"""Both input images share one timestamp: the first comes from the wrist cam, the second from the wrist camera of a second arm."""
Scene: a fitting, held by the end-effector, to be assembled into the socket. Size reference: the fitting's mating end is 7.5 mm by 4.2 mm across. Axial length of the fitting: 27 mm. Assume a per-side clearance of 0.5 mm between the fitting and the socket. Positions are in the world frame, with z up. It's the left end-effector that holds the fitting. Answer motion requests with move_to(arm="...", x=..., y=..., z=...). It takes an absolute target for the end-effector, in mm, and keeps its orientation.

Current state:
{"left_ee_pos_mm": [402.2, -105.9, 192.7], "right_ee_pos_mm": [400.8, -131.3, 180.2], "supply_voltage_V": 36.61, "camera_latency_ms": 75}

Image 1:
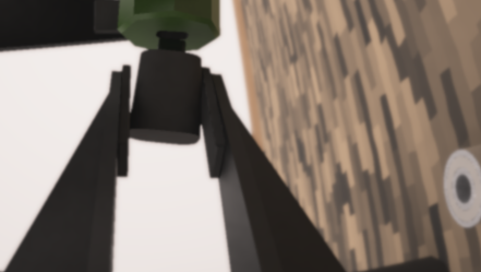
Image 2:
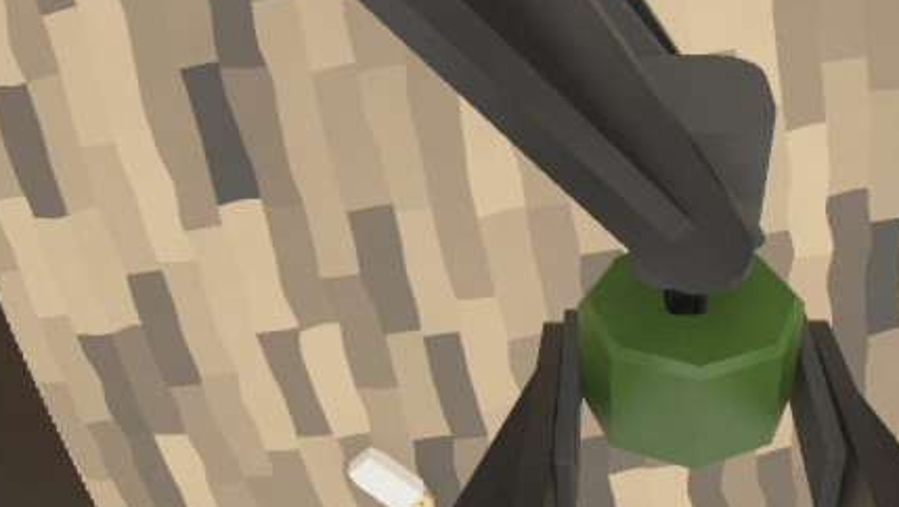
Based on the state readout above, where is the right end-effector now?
[400.8, -131.3, 180.2]
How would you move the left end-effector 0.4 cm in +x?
move_to(arm="left", x=406.2, y=-105.9, z=192.7)
